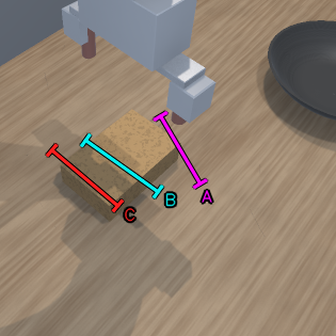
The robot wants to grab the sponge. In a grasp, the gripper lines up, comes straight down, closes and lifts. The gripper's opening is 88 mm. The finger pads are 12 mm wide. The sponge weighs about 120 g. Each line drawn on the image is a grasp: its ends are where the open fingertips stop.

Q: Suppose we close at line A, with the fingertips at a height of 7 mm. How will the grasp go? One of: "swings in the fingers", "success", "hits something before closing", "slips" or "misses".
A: slips
